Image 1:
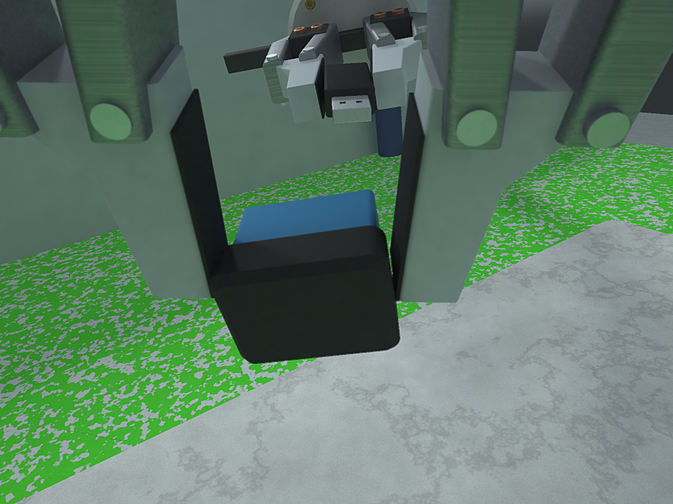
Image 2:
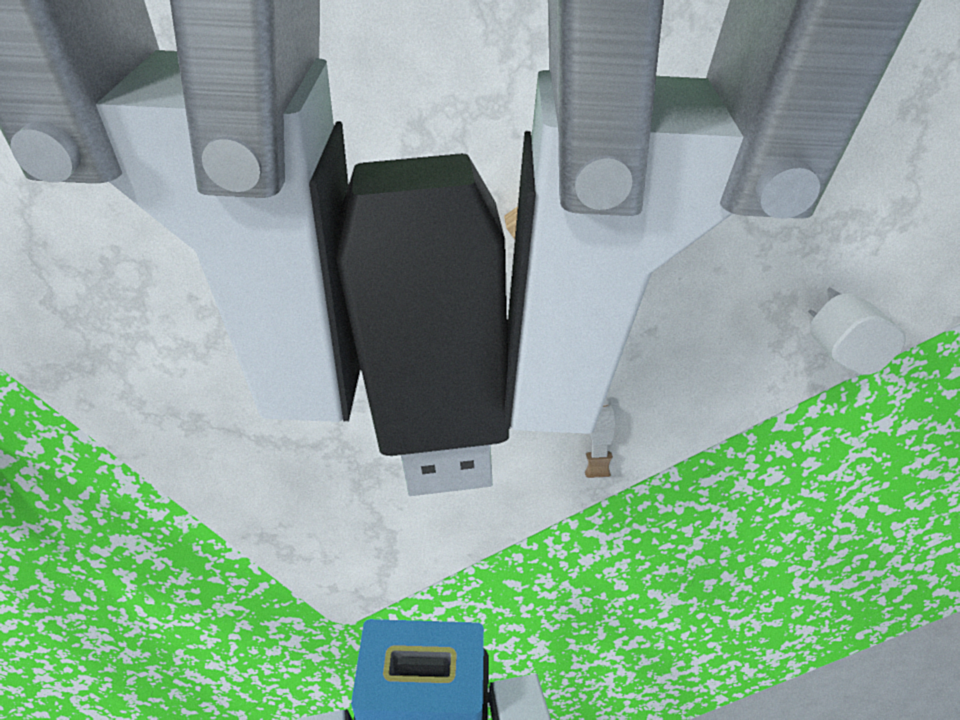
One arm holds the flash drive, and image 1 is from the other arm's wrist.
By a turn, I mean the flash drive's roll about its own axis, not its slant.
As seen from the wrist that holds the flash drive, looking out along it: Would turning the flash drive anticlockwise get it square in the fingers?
No

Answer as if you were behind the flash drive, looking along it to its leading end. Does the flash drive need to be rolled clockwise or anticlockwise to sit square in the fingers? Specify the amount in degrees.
Clockwise, 8°

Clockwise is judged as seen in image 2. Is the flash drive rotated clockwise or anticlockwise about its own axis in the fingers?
Anticlockwise
